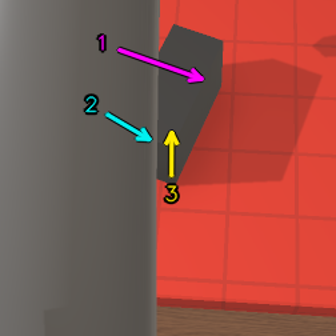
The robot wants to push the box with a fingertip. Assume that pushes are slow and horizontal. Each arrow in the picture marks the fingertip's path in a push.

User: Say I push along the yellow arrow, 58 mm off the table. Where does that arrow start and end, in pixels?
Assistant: From [171, 175] to [171, 132]

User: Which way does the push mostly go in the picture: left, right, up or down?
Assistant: up

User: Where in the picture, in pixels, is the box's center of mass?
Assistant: [174, 105]

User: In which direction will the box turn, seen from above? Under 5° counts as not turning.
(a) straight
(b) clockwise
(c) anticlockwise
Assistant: a
